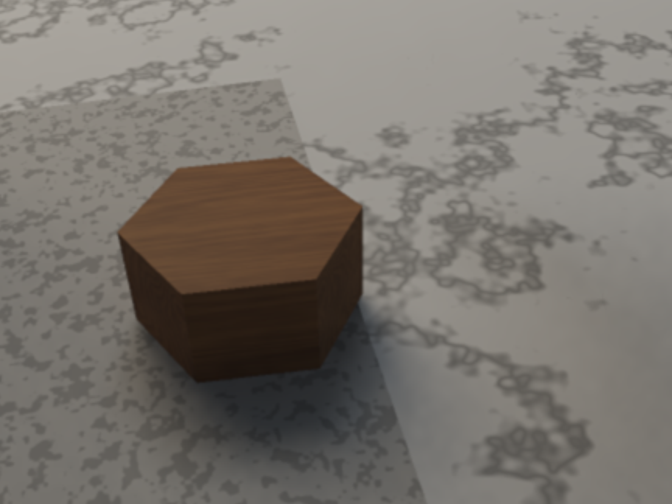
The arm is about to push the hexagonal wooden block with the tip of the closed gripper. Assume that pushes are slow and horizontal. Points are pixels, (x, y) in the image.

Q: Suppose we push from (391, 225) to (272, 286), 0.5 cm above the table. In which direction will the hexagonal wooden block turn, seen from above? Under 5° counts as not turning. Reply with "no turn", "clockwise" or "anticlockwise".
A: no turn
